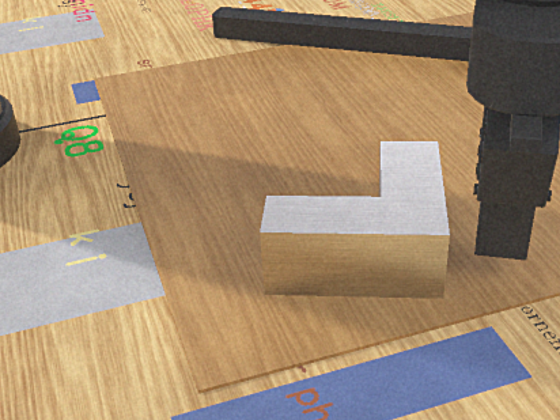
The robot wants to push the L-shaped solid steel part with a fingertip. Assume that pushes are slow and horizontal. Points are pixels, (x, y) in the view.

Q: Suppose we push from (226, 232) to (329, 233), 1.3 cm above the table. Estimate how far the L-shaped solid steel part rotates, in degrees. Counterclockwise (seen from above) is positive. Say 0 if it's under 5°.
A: 0
